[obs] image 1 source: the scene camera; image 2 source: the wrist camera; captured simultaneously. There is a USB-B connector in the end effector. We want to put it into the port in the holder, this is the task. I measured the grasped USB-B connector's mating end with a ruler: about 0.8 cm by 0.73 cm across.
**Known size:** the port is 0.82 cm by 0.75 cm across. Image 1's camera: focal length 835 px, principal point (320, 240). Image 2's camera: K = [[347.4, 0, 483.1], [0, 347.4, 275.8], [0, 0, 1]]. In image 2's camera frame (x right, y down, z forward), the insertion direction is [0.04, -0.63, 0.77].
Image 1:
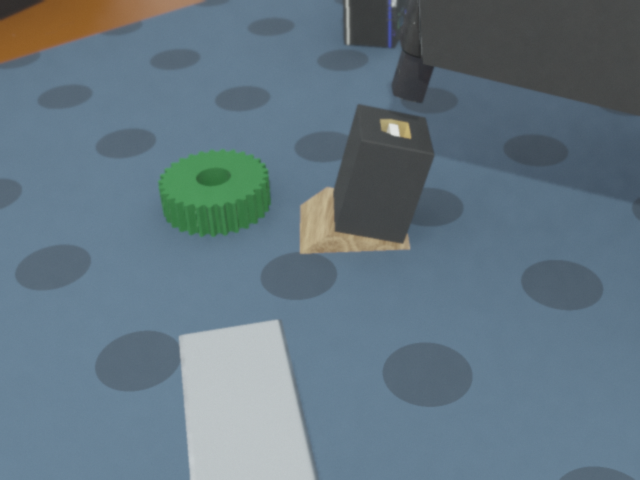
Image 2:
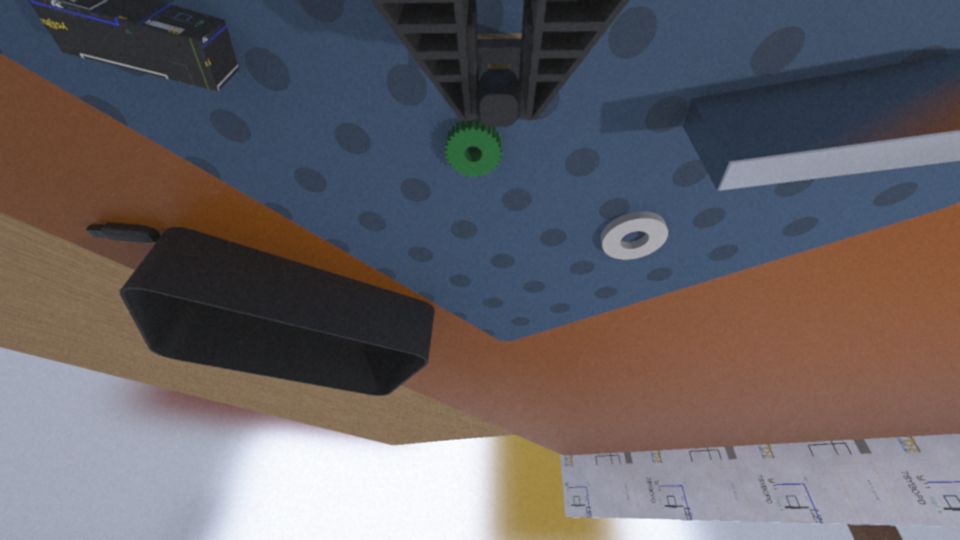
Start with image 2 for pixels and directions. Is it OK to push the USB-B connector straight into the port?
Yes. It's lined up and straight, so push it straight in.
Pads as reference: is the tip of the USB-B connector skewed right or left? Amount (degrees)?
0 deg
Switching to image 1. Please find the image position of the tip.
(406, 93)
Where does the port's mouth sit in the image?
(395, 127)
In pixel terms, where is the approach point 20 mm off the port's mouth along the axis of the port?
(418, 55)
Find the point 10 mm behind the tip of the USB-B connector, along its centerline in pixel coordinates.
(417, 56)
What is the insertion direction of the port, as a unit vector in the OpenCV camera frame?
[-0.22, 0.79, 0.57]
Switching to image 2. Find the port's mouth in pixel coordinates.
(498, 75)
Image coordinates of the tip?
(498, 80)
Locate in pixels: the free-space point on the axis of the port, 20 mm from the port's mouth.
(498, 85)
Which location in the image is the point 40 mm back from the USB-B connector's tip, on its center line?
(498, 108)
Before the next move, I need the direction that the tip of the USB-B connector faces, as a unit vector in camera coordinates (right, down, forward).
[0.03, -0.63, 0.77]
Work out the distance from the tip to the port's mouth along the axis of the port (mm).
10 mm
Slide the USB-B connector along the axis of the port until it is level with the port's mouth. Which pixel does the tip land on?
(498, 75)
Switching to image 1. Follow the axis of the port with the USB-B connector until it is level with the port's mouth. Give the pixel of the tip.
(395, 127)
